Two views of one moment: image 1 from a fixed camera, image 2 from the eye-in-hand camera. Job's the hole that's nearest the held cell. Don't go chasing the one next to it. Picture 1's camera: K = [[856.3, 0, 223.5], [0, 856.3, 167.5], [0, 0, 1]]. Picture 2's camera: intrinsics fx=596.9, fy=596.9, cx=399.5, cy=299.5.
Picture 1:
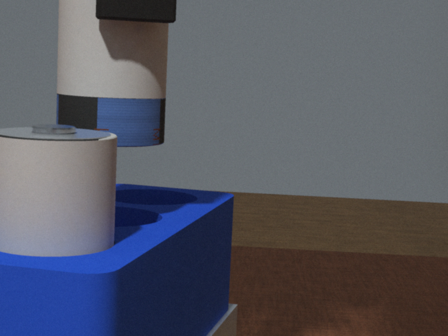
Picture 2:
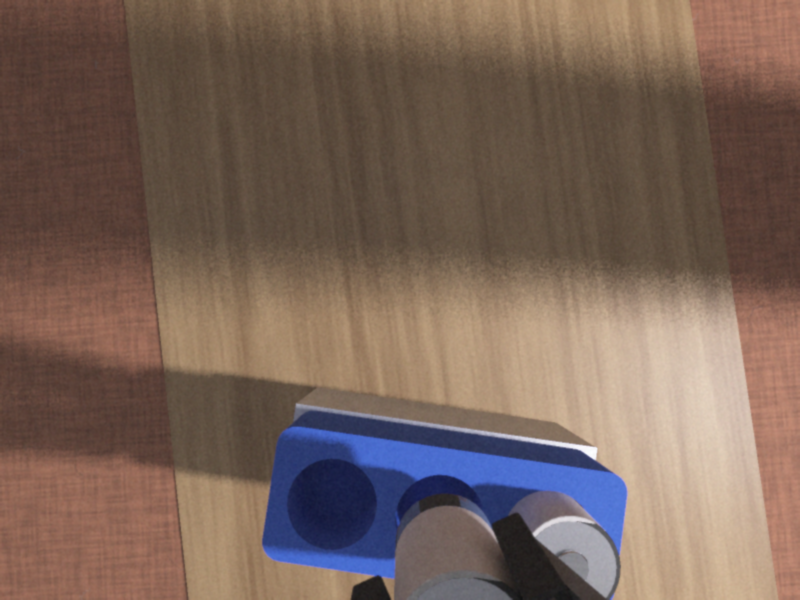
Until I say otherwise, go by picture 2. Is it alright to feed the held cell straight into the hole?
Yes. It's lined up and straight, so push it straight in.
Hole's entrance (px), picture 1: [108, 215]
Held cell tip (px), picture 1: [110, 141]
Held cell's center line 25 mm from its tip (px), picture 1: [113, 37]
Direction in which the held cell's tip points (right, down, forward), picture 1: [-0.05, 0.99, 0.13]
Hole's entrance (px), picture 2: [440, 520]
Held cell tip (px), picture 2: [444, 542]
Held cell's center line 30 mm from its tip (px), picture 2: [454, 593]
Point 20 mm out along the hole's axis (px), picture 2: [445, 545]
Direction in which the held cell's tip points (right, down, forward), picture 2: [0.00, 0.04, 1.00]
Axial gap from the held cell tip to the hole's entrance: 18.3 mm
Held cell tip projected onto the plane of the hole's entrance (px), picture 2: [440, 520]
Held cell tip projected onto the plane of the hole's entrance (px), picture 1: [108, 215]
